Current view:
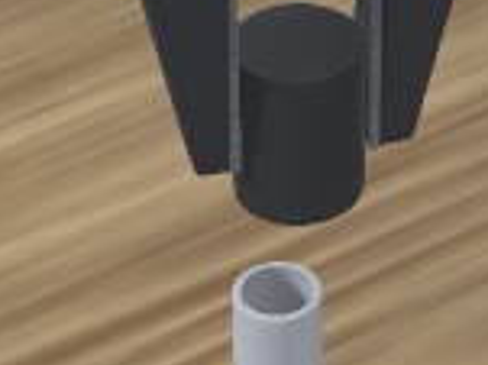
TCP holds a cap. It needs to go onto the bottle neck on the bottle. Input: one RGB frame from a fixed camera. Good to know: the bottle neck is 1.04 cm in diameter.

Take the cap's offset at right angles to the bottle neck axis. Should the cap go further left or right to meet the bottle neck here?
left
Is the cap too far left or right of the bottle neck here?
right
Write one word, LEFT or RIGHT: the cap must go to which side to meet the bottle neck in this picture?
LEFT
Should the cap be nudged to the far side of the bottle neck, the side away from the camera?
No
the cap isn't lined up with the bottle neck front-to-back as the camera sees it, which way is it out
back, away from the camera
